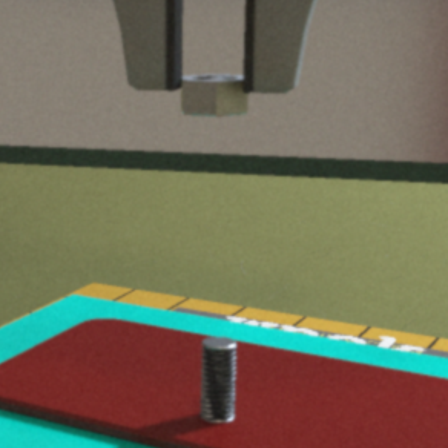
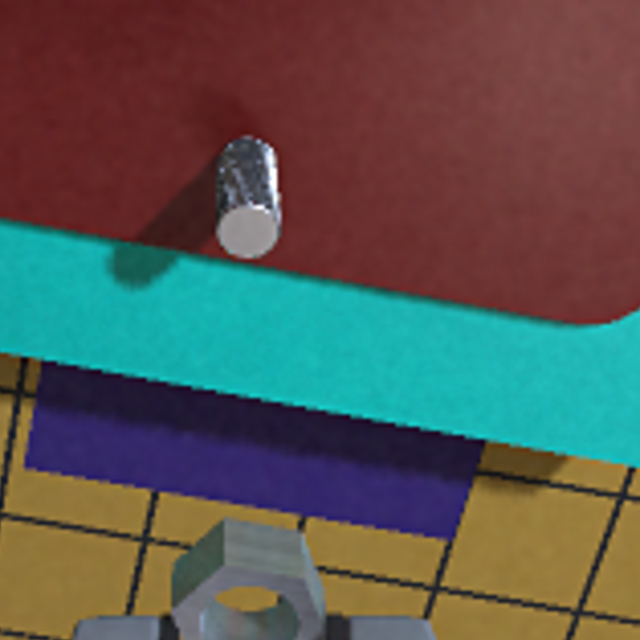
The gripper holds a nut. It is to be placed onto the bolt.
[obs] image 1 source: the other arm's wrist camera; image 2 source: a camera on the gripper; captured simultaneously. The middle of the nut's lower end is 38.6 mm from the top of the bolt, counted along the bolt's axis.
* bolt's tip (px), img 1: (219, 341)
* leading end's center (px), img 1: (213, 112)
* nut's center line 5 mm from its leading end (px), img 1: (214, 78)
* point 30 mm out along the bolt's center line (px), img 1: (223, 162)
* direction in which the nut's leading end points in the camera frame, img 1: [0.02, 0.95, 0.33]
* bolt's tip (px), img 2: (248, 232)
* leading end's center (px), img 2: (248, 573)
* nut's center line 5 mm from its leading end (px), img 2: (249, 624)
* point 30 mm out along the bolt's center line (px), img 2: (251, 433)
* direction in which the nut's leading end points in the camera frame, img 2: [0.03, -0.42, 0.91]
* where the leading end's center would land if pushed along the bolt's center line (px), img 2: (245, 286)
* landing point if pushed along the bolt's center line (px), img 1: (209, 352)
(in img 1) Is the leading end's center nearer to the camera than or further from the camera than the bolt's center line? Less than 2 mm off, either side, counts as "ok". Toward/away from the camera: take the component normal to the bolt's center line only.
nearer
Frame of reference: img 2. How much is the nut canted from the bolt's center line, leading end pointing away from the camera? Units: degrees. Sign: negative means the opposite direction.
0
